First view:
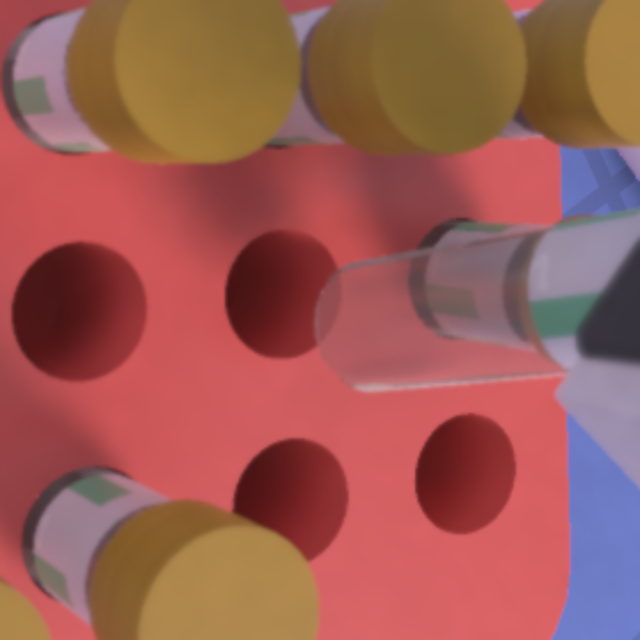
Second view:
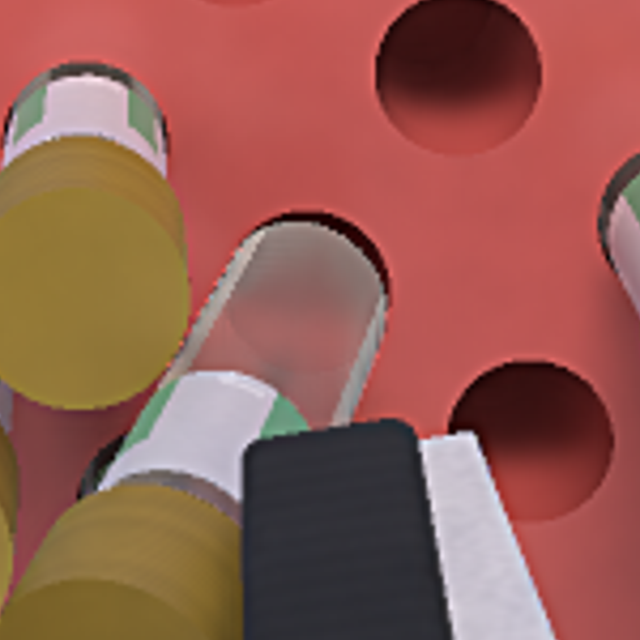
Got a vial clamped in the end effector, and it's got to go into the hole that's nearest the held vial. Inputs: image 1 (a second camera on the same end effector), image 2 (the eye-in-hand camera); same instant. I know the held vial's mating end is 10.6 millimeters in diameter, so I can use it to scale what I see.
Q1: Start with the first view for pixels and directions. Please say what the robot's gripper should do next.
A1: Tilt the vial's tail end 11° down in the image and 9° toward the camera, pivoting on its tip. Shift the vial 1.6 mm up in the image and 2.8 mm toward the camera. Then guide it straight in.
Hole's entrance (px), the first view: (284, 294)
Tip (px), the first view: (360, 326)
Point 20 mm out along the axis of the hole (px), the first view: (405, 313)
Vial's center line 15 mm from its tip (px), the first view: (492, 309)
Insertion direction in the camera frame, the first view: [-0.51, -0.03, 0.86]
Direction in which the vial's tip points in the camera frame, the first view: [-0.66, 0.14, 0.74]
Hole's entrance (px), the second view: (307, 292)
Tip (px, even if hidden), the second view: (306, 297)
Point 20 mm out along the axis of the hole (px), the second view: (332, 422)
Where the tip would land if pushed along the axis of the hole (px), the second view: (297, 246)
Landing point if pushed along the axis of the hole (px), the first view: (309, 317)
